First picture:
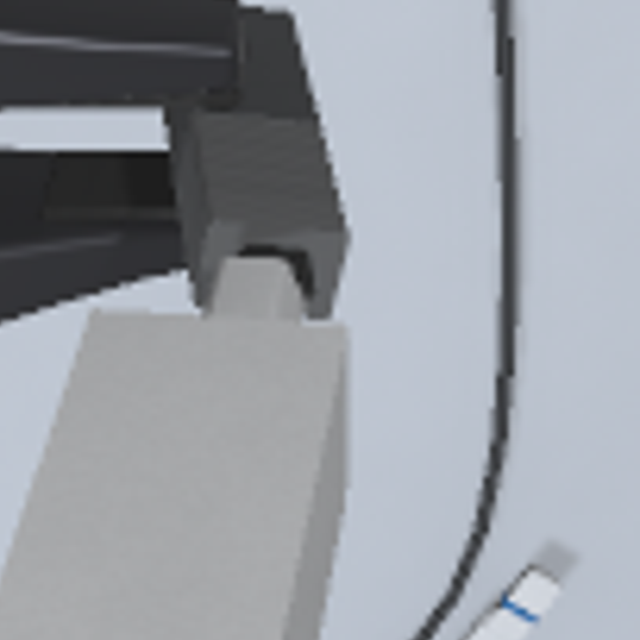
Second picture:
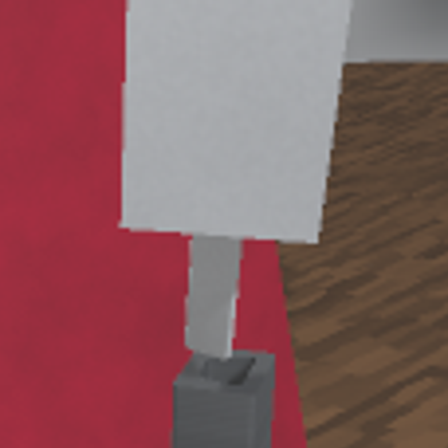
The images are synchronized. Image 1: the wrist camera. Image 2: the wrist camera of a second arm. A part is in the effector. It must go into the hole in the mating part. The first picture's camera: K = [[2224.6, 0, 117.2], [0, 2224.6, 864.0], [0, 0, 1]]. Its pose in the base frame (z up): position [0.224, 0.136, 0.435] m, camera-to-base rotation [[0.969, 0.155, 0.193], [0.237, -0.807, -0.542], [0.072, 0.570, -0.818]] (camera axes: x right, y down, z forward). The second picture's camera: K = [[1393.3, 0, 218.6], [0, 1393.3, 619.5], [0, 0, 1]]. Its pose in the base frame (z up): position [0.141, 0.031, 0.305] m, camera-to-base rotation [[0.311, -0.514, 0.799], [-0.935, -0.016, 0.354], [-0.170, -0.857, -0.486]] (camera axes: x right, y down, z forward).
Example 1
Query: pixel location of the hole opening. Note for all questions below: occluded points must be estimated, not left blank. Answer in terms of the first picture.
(271, 271)
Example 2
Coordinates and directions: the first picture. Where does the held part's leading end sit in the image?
(255, 280)
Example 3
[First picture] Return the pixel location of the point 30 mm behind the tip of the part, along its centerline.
(190, 526)
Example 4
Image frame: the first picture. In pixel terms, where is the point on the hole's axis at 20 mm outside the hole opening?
(300, 415)
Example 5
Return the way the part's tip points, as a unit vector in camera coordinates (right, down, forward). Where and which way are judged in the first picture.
[0.19, -0.75, 0.63]
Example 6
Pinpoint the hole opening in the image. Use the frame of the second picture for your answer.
(225, 369)
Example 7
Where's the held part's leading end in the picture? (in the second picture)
(208, 335)
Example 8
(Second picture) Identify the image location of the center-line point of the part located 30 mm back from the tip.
(234, 22)
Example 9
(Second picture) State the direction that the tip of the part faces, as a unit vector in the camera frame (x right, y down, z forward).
[-0.08, 0.69, 0.72]
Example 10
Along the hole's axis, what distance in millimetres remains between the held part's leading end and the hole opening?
4.0 mm
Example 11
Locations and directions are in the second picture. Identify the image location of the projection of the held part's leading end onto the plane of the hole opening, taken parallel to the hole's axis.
(206, 374)
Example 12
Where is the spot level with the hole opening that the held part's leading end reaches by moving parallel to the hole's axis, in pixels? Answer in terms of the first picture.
(250, 253)
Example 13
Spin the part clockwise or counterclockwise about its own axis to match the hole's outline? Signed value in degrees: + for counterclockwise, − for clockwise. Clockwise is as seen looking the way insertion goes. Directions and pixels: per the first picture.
-12
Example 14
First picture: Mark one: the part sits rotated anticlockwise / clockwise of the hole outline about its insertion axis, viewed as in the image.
anticlockwise
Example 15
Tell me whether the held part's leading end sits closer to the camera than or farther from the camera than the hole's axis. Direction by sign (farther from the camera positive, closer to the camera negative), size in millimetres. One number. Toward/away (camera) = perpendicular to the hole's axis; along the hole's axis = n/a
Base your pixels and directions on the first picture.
-2.1
